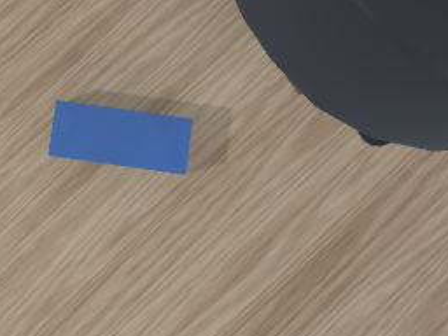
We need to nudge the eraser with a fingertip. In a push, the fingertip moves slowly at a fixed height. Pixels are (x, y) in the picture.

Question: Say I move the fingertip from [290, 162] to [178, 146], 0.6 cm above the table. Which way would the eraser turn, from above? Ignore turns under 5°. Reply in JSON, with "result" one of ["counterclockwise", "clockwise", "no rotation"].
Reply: {"result": "no rotation"}
